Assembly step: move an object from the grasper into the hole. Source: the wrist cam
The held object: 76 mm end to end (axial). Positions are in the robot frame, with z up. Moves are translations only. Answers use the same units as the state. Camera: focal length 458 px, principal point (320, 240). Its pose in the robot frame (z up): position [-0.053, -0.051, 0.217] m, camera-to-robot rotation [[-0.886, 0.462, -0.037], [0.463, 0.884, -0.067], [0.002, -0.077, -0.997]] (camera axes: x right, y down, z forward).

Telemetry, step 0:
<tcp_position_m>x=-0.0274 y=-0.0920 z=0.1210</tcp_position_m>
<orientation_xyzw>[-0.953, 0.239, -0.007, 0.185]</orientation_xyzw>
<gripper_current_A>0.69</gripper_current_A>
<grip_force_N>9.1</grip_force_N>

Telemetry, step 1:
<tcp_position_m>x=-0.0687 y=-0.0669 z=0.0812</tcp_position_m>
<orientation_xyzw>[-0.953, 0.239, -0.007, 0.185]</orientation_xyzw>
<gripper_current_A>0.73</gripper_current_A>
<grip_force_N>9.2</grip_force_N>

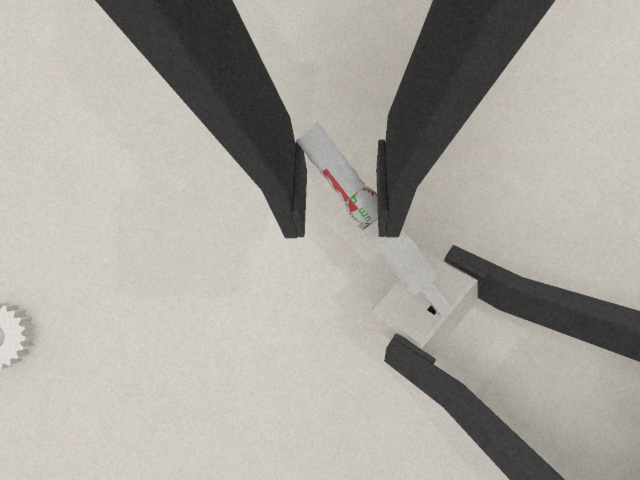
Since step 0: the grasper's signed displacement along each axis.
x=-0.0413 y=0.0251 z=-0.0398
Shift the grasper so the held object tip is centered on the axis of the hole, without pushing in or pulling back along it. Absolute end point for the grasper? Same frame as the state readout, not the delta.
x=-0.0670 y=-0.0705 z=0.0787
